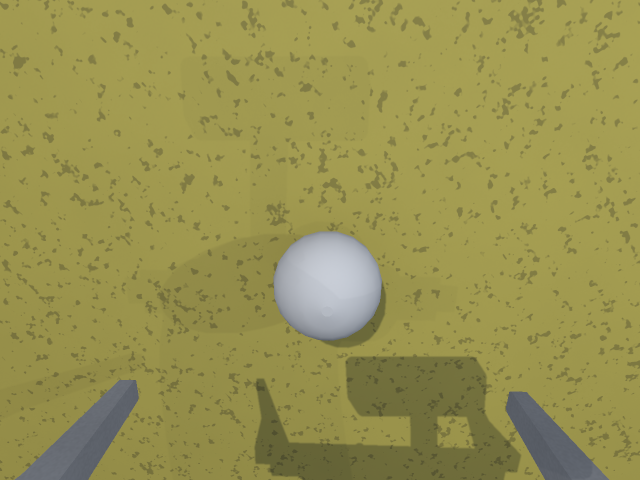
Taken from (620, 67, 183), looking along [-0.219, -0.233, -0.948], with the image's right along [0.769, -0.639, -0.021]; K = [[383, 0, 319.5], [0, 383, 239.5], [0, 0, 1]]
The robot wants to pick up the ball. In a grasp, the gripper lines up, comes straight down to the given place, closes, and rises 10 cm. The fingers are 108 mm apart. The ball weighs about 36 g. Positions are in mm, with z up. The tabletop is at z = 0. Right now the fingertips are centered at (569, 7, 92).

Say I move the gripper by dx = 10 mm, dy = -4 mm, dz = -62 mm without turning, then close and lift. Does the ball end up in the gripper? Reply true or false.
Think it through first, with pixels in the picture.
Open fingertips: (224, 286) and (468, 293)
Their height above the table: 29 mm
Way in: clear.
The fingers overlap it by 20 mm from their tips.
Width at the pads: 46 mm
Once gripped, the pads press on it about 10° from head-on.
Weight: about 36 g
Center of mass: (327, 284), 1 mm horizontally from the middle of where it's gripped
The pads can hold that.
Answer: true

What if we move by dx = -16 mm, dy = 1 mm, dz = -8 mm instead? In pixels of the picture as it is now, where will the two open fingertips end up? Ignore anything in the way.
(112, 395) and (449, 405)
